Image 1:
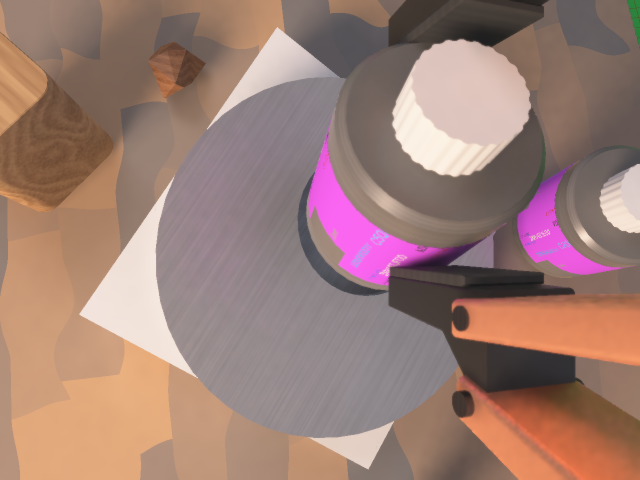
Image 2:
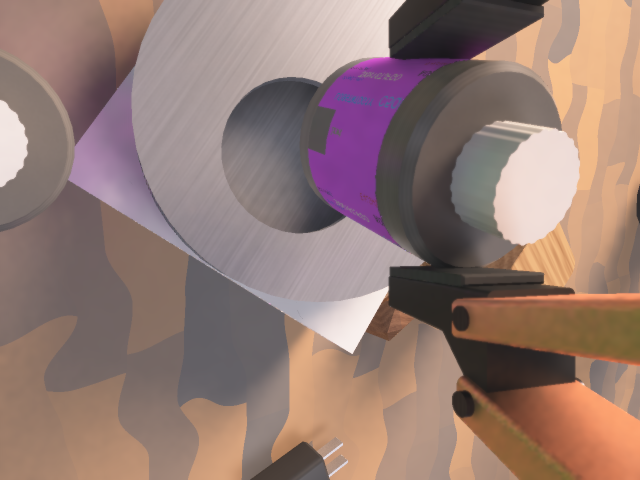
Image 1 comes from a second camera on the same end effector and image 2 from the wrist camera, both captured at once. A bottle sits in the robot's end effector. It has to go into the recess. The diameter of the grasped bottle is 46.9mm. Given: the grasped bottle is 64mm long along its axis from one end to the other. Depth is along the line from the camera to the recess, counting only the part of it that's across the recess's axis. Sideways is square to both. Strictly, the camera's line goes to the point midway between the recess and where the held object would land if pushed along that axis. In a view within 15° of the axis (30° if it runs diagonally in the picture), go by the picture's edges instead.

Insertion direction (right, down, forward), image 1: [-0.32, 0.00, 0.95]
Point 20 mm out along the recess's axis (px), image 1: [393, 219]
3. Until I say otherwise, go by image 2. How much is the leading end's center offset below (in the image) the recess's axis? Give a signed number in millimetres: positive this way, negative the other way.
5
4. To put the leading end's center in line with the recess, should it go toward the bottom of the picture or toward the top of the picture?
Up
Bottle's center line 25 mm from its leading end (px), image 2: [417, 153]
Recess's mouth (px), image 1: [369, 221]
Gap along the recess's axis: 33 mm
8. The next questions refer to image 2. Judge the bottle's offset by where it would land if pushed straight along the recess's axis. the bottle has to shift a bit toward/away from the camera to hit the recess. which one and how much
toward, 10 mm
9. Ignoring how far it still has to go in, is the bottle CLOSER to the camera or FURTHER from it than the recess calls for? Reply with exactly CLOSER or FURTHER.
FURTHER
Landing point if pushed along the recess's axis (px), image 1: [341, 221]
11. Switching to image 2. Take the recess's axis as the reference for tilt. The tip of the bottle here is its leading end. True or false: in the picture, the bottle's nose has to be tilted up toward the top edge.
False
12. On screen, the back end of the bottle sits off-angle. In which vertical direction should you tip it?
Up
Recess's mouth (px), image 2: [300, 155]
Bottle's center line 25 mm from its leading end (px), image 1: [406, 181]
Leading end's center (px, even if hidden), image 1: [380, 217]
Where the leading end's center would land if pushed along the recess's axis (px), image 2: [329, 156]
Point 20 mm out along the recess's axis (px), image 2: [317, 145]
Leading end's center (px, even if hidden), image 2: [366, 138]
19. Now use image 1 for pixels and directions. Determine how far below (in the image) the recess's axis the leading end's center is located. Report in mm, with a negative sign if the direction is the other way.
-1
